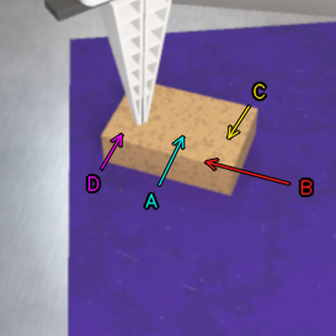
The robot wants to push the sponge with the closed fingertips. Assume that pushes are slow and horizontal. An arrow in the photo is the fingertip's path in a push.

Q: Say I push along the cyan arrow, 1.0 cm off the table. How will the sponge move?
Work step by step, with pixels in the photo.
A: The push goes from (159, 185) to (182, 137).
In the photo, it goes mostly up.
The center of mass is at (180, 134). Projected to the push's height, it's at (180, 139).
The push's line passes through the center of mass.
Pushing up, through the center of mass, slides it with almost no turn.
Answer: It slides along with almost no turn.
